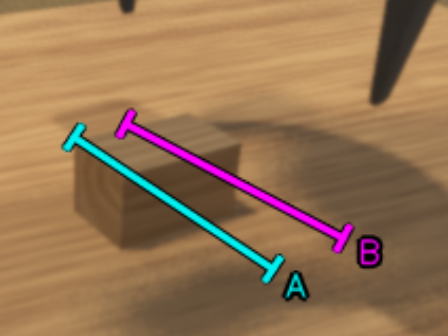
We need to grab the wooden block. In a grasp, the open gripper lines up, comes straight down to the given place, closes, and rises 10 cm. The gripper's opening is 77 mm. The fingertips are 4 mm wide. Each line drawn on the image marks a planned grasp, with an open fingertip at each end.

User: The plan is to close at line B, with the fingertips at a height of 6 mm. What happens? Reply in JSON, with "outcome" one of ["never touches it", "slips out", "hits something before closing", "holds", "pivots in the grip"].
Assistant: {"outcome": "slips out"}
